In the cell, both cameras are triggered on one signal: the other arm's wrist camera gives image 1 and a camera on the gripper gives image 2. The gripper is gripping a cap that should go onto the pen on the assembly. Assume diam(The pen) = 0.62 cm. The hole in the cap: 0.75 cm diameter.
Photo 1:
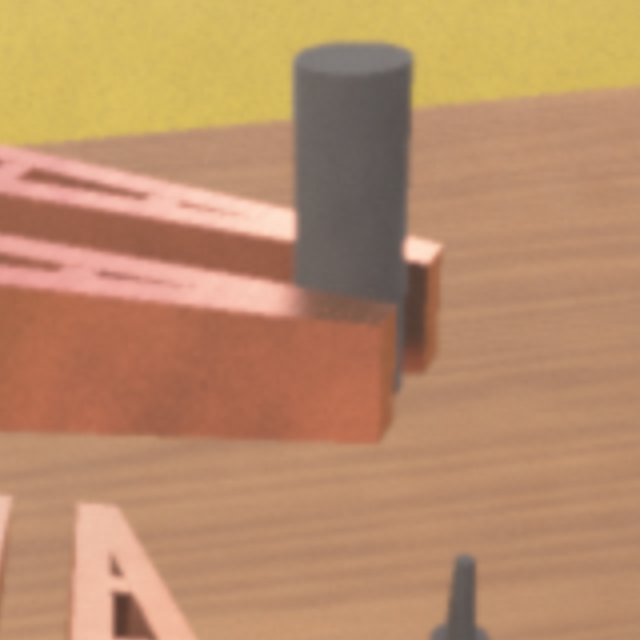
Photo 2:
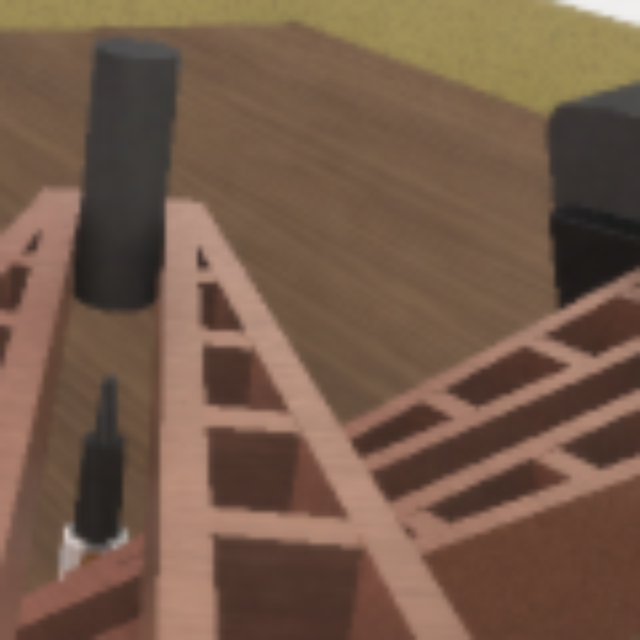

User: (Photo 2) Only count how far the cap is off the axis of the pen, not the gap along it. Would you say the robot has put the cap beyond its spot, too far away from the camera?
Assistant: No
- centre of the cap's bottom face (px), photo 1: (347, 386)
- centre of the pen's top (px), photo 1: (464, 559)
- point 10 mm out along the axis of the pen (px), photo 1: (471, 465)
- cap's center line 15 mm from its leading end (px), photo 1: (350, 229)
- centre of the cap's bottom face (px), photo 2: (114, 297)
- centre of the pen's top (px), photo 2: (110, 378)
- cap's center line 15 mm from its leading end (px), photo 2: (126, 175)
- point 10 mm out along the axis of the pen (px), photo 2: (117, 305)
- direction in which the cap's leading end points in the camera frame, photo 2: [-0.10, 0.95, 0.31]
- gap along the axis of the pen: 15.8 mm
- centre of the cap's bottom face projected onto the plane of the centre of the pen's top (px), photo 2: (103, 419)
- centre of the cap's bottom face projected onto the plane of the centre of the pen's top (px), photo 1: (344, 534)
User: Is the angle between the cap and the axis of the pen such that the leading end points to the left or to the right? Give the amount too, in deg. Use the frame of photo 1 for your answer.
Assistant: 0°
